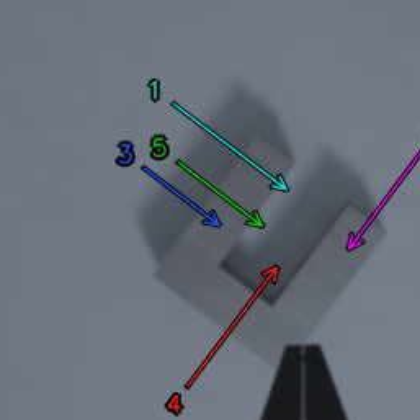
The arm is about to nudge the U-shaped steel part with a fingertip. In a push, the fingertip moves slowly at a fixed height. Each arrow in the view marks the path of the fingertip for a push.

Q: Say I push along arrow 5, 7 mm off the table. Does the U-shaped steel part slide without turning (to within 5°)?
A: No.
